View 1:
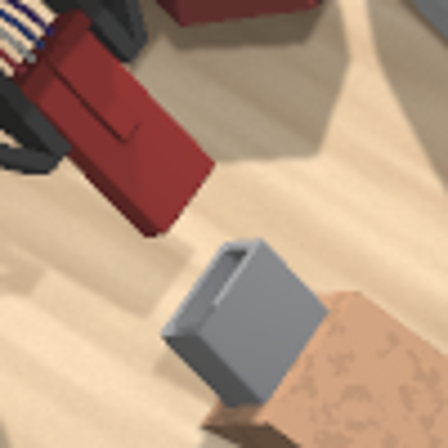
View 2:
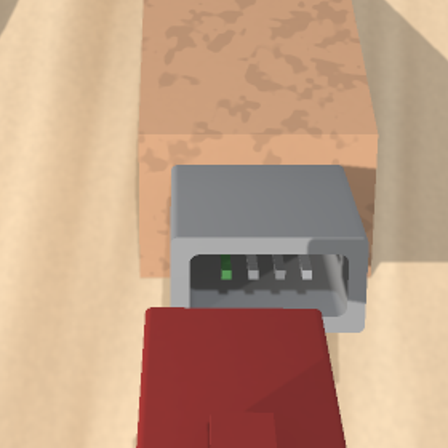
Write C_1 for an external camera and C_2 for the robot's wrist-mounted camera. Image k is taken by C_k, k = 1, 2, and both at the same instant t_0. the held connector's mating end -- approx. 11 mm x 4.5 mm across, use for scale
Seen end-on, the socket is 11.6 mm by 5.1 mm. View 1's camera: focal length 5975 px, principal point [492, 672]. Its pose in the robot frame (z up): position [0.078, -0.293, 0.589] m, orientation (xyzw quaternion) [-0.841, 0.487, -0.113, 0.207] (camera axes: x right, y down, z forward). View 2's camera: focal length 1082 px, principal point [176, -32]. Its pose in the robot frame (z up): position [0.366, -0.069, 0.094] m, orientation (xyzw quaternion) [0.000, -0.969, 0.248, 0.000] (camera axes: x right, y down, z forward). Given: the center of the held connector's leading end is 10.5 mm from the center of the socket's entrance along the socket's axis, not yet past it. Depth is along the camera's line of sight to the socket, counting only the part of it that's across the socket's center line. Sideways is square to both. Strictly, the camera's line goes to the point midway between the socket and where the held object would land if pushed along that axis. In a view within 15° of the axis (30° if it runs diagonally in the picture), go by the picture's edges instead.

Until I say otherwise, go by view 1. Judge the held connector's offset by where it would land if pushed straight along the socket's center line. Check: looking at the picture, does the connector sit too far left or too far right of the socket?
Too far right

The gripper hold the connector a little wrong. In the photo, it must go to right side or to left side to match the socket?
Left side
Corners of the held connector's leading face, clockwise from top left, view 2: [145, 304], [321, 305], [318, 365], [145, 364]
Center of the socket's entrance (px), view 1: [211, 287]

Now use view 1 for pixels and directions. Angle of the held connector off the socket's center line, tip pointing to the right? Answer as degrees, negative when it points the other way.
+0.8
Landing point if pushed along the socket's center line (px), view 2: [225, 250]
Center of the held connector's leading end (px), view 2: [232, 335]
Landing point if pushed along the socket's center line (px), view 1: [240, 264]
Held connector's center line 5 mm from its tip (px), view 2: [235, 389]
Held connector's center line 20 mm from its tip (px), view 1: [62, 78]

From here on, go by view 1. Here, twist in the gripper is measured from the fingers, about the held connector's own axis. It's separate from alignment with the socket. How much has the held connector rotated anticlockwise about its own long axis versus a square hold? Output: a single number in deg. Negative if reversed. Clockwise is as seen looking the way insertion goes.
0.0
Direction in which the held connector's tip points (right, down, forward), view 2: [0.01, -0.31, 0.95]

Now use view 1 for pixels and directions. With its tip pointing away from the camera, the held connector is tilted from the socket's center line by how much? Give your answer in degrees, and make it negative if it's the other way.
-3.2
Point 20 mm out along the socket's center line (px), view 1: [97, 166]
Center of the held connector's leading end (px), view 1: [181, 202]
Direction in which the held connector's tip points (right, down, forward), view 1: [0.63, 0.65, 0.43]
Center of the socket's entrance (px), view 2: [268, 285]

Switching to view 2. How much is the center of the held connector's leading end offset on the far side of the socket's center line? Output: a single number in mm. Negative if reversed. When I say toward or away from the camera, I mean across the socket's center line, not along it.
-3.3

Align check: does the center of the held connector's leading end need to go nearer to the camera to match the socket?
No
